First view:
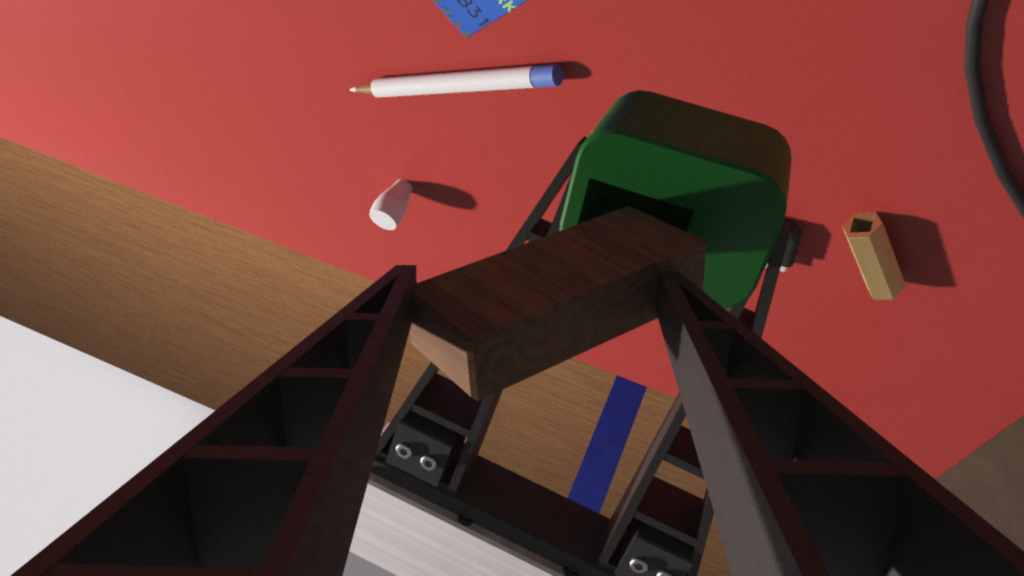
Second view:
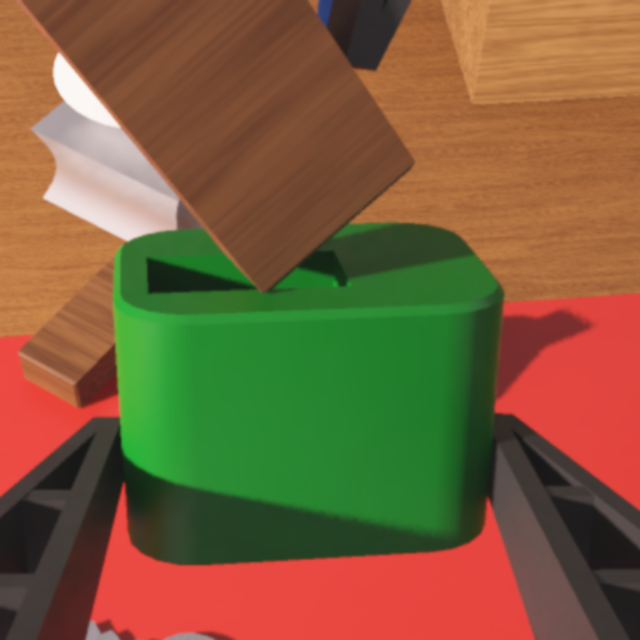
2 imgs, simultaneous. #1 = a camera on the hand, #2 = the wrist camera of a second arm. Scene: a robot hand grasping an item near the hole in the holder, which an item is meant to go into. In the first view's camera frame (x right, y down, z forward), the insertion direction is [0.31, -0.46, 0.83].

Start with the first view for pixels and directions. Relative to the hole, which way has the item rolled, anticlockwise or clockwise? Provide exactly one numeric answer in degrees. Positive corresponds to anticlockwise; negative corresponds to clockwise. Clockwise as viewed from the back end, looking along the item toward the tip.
13
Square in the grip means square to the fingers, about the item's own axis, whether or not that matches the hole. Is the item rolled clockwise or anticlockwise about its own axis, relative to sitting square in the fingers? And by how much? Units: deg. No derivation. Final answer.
anticlockwise, 6 deg
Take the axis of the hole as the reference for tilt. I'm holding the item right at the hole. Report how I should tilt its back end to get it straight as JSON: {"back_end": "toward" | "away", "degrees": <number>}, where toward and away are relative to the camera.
{"back_end": "toward", "degrees": 15}
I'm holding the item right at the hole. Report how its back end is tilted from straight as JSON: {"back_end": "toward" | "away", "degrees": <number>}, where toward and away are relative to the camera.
{"back_end": "away", "degrees": 15}
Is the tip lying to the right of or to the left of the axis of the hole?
right
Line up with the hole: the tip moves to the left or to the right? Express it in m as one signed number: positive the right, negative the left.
-0.0089
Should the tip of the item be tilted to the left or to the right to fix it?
The tip should be tilted to the left.
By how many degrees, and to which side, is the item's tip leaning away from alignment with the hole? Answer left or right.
34 degrees, right
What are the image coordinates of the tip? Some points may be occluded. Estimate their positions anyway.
(667, 249)
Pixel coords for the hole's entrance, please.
(632, 221)
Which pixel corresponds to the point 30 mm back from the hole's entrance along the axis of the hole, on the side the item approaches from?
(601, 285)
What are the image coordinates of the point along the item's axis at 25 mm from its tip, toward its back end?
(572, 288)
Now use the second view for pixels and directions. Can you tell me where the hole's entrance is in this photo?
(245, 271)
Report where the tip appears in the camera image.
(321, 216)
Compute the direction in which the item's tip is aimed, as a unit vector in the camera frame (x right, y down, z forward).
[0.56, 0.62, 0.55]
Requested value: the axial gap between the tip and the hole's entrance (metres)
0.0064 m
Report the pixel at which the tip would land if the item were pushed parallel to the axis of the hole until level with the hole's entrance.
(321, 269)
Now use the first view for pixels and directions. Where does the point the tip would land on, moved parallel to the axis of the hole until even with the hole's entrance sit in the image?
(672, 236)
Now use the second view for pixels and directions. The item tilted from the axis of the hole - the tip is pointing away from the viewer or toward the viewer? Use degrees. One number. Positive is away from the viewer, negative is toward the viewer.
16
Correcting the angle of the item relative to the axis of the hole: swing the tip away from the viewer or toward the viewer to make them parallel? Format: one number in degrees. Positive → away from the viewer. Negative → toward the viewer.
-16
